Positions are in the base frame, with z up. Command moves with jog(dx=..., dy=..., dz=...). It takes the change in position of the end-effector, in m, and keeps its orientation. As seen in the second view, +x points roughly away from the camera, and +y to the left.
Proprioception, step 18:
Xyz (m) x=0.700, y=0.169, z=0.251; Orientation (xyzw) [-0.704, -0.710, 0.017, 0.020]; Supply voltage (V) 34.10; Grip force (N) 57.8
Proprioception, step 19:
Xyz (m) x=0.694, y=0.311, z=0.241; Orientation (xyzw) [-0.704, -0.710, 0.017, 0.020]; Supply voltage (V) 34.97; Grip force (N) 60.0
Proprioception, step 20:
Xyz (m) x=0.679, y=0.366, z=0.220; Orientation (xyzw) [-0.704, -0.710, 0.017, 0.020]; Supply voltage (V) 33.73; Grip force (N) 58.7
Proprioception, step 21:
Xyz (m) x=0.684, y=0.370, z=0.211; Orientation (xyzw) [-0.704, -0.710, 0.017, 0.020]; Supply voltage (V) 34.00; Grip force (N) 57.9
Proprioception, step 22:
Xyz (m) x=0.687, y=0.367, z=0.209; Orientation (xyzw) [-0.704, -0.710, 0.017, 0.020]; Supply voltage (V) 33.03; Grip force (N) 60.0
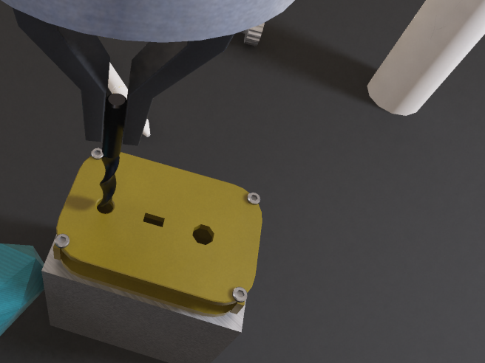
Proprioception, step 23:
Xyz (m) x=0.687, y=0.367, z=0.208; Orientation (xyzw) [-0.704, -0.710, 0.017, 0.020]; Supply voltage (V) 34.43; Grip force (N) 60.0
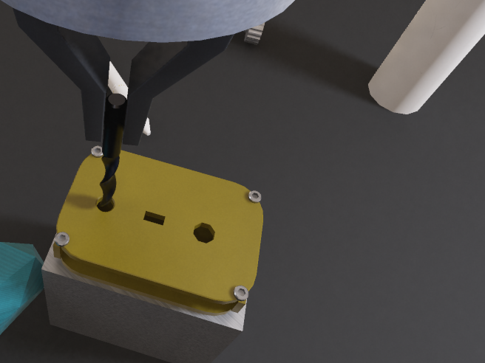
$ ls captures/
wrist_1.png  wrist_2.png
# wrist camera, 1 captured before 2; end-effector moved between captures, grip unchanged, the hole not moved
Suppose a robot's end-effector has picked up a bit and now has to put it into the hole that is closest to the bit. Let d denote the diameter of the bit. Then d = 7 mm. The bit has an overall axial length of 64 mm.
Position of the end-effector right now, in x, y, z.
x=0.687, y=0.367, z=0.208
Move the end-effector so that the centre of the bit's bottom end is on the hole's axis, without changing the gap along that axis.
jog(dx=0.001, dy=0.000, dz=0.000)
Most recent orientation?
[-0.704, -0.710, 0.017, 0.020]
